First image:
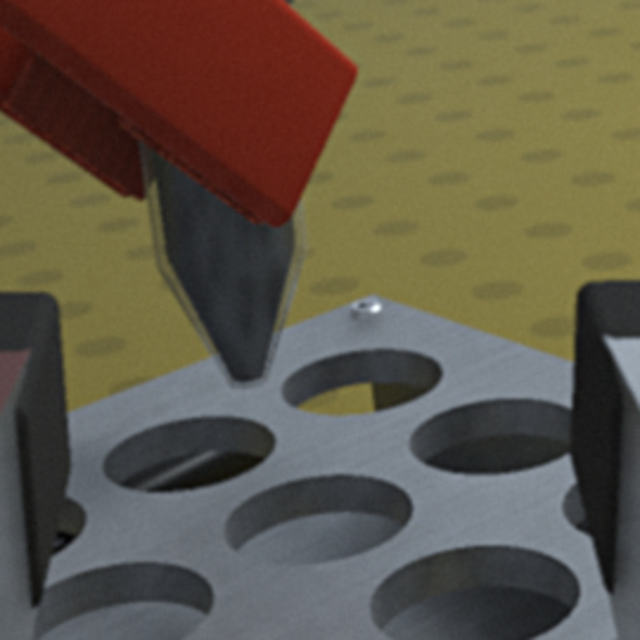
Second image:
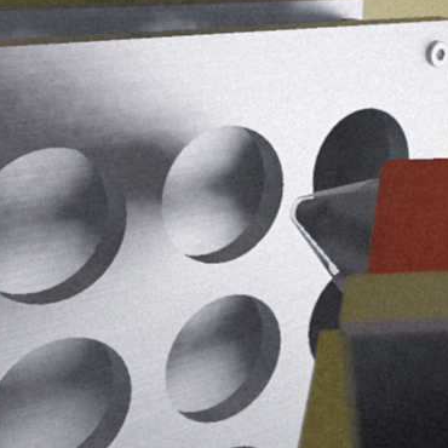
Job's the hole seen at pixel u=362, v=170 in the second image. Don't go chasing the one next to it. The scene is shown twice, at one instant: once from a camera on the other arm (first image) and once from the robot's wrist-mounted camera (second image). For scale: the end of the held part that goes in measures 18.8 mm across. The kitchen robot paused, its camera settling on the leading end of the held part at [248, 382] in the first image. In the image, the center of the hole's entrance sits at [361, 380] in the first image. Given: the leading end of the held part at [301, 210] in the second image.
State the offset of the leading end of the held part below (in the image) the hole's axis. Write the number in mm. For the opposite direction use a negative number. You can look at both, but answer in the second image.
10
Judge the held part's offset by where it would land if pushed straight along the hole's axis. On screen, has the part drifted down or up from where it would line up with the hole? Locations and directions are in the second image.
Down
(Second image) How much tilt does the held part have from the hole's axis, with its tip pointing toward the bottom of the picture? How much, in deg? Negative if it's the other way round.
1
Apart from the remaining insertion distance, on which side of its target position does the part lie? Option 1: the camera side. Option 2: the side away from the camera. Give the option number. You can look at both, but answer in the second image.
1
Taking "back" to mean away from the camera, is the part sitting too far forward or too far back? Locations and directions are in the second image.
too far forward
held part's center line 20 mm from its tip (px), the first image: [228, 231]
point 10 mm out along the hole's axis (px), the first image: [352, 311]
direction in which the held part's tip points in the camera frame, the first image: [0.10, 0.95, 0.30]
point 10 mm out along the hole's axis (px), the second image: [403, 184]
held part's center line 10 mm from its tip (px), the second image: [345, 226]
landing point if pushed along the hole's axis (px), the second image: [273, 198]
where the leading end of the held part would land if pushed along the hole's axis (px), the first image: [255, 432]
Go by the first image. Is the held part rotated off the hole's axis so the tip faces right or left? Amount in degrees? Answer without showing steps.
left, 1 degree
